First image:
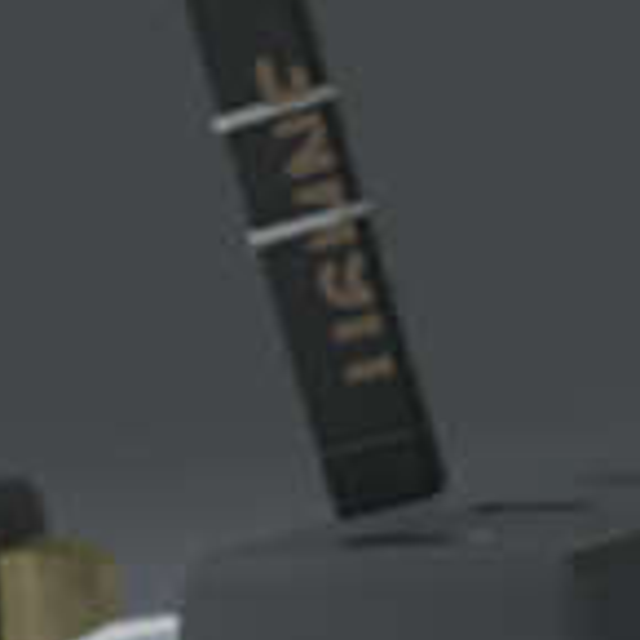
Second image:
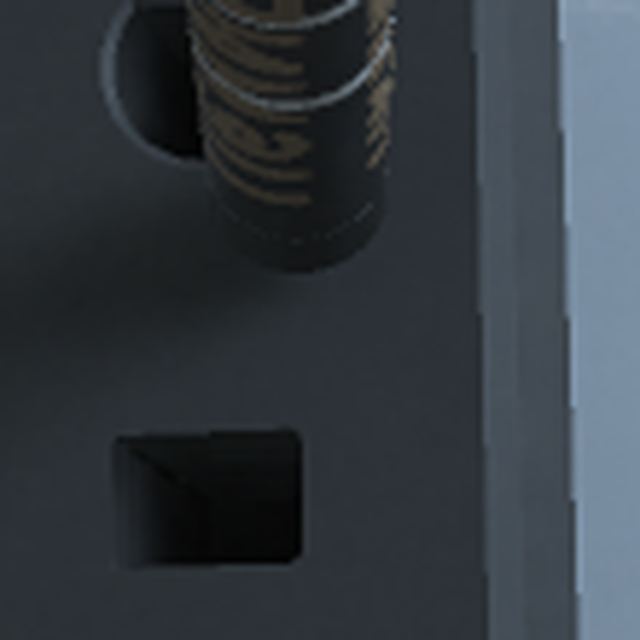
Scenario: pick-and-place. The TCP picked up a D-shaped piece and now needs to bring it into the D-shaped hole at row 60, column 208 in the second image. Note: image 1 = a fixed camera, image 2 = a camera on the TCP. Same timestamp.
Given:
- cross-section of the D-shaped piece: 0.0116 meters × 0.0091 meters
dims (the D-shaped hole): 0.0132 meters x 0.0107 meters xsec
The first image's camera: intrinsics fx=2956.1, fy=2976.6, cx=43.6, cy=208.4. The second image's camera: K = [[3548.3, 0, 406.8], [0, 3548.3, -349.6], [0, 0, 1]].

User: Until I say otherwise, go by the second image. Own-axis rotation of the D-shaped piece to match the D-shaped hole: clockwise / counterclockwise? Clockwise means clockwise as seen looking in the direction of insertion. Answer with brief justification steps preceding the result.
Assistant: Across its tip, its midline runs from (221, 204) to (377, 176)
Matched to the D-shaped hole, that would run from (220, 190) to (379, 190)
So it's rolled about 11° counterclockwise
Answer: Clockwise
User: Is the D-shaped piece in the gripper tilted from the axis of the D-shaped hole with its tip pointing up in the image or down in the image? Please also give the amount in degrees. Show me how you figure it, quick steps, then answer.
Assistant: Tip at (299, 190)
20 mm back along its center line: (293, 68)
If it were straight, that would be at (233, 113)
The difference has a component of 44.8 px up in the image
At about 16.59 px/mm, that's 44.8 / 16.59 = 2.7 mm
Its upper end leans asin(2.7 / 20) = 8° that way, so its tip points down in the image
Answer: Down, 8°
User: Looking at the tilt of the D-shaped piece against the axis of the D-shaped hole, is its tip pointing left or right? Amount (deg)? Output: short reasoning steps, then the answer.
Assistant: Tip at (299, 190)
20 mm back along its center line: (293, 68)
If it were straight, that would be at (233, 113)
The difference has a component of 57.6 px right
At about 16.69 px/mm, that's 57.6 / 16.69 = 3.5 mm
Its upper end leans asin(3.5 / 20) = 10° that way, so its tip points left
Answer: Left, 10°
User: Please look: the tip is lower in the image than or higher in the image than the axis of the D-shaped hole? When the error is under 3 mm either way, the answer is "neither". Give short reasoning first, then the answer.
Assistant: Tip at (299, 190), D-shaped hole at (208, 60)
Gap along the axis ≈ 2.3 mm
Pushed straight in, it lands at (306, 198)
Its miss has a component of 141.9 px down in the image
Scale that way ≈ 15.06 px/mm
Offset = 141.9 / 15.06 = 9.4 mm
Answer: Lower
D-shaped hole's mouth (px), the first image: (417, 539)
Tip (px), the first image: (393, 504)
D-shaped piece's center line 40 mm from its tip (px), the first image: (275, 103)
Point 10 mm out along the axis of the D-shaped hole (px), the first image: (409, 430)
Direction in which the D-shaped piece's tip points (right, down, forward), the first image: [0.28, 0.96, 0.00]
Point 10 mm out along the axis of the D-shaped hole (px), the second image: (173, 19)
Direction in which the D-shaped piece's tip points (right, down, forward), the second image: [-0.01, 0.49, 0.87]
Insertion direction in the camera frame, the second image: [0.17, 0.37, 0.92]
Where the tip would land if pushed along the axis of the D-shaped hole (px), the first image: (395, 528)
